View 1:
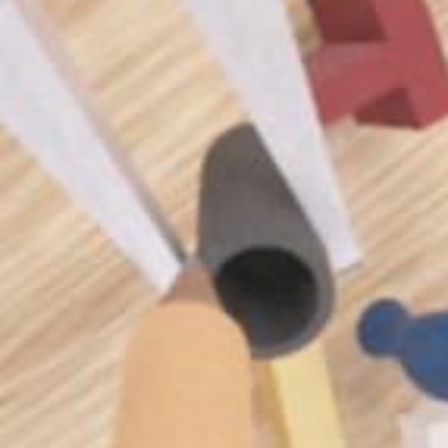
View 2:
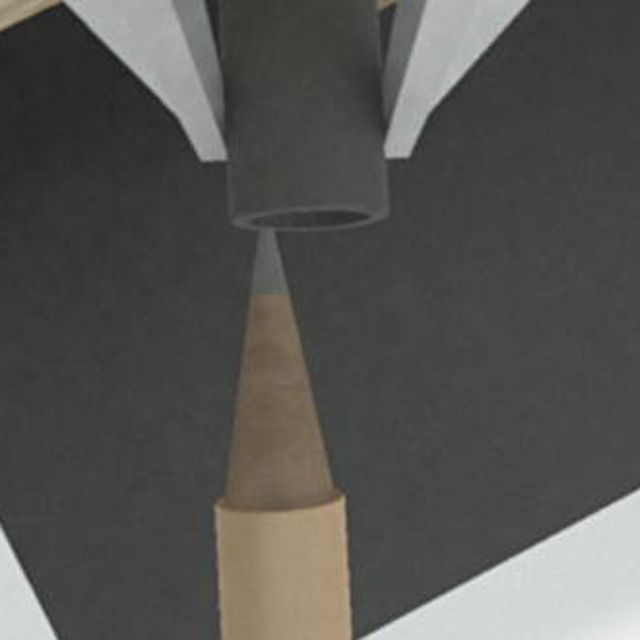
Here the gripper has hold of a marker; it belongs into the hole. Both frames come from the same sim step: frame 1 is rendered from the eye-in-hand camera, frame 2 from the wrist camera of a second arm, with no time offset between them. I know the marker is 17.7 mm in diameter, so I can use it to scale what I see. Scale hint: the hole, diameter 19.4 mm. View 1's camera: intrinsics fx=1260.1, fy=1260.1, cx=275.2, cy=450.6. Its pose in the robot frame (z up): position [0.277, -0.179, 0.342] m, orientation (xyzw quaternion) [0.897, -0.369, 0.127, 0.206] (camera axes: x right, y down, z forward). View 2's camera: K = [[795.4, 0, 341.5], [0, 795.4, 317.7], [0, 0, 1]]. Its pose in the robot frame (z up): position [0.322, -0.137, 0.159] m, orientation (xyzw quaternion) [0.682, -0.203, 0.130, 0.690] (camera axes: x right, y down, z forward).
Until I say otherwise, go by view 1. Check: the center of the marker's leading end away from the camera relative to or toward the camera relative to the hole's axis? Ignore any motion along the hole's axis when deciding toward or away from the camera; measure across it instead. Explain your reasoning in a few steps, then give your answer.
View 1: leading end at (192, 258), hole at (264, 297)
View 2: leading end at (266, 228), hole at (309, 220)
Let g be the gap along the axis, d the offset away from view 1's camera, and s the offset to the right in view 1
s ≈ -12.1 mm
In view 1 it looks -7.3 mm out along the axis: 0.41 g + 0.91 d + 0.06 s = -7.3
In view 2 it looks 0.8 mm out along the axis: 0.99 g + 0.12 d + 0.07 s = 0.8
Solving: g = 2.7 mm, d = -8.4 mm
=> Toward
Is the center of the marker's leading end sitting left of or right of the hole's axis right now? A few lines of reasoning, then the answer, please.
Leading end at (192, 258), hole at (264, 297)
Gap along the axis ≈ 2.7 mm
Pushed straight in, it lands at (193, 252)
Its miss has a component of 70.8 px left
Scale that way ≈ 5.83 px/mm
Offset = 70.8 / 5.83 = 12.1 mm
=> Left
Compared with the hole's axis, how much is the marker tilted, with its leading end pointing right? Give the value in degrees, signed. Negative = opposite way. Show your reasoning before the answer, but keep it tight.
Leading end at (192, 258)
50 mm back along its center line: (184, 400)
If it were straight, that would be at (184, 400)
The difference has a component of 0.0 px right
At about 7.48 px/mm, that's 0.0 / 7.48 = 0.0 mm
Its tail end leans asin(0.0 / 50) = 0° that way
=> 0
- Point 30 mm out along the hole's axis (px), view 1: (269, 377)
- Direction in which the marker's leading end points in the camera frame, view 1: [-0.03, -0.51, 0.86]
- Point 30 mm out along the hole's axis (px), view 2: (319, 411)
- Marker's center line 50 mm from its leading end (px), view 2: (284, 587)
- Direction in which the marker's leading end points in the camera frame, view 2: [-0.05, -1.00, 0.02]
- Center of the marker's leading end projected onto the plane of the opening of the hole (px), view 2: (265, 208)
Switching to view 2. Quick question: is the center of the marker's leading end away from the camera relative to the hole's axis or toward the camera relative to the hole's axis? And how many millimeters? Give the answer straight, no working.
Toward, 13.3 mm
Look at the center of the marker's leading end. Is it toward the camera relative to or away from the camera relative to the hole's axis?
Toward
